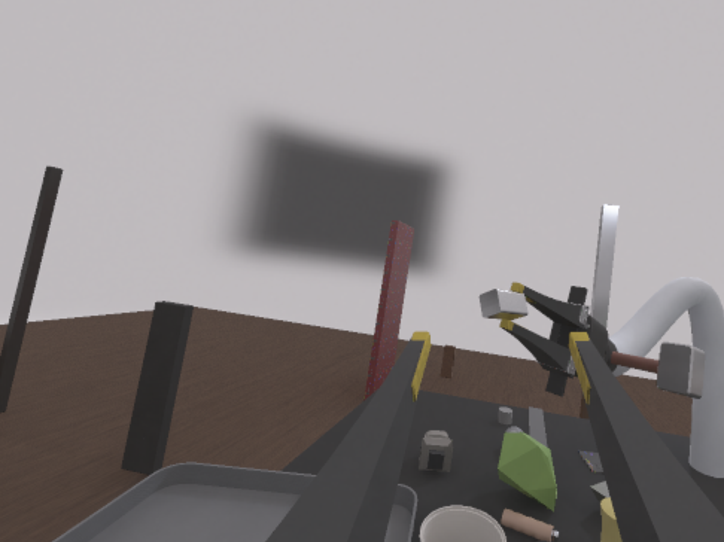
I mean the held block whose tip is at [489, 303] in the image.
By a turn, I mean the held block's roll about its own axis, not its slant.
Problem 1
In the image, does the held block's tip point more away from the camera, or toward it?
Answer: Toward
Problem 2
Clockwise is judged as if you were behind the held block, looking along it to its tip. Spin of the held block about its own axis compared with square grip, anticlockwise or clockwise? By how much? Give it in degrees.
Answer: Clockwise, 24.7°
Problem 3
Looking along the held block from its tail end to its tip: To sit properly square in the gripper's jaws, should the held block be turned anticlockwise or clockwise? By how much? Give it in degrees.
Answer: Anticlockwise, 24.7°
